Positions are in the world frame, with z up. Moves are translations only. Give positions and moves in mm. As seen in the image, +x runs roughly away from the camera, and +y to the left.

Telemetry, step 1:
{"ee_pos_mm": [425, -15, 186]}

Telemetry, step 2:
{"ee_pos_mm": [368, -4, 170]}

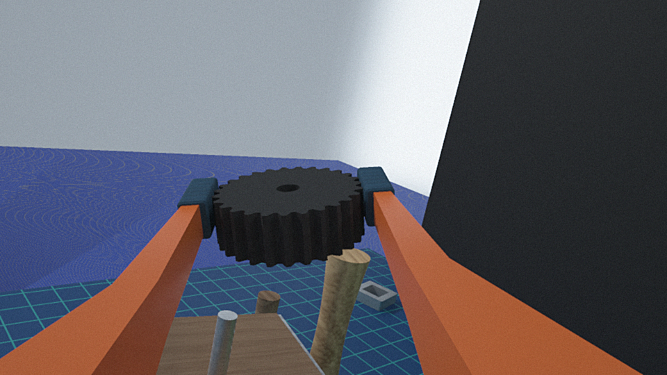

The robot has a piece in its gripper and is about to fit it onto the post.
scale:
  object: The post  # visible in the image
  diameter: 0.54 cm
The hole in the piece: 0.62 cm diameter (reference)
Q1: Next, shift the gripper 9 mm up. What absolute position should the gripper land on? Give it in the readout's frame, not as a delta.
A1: [368, -4, 179]
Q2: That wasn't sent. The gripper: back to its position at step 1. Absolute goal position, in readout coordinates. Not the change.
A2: [425, -15, 186]
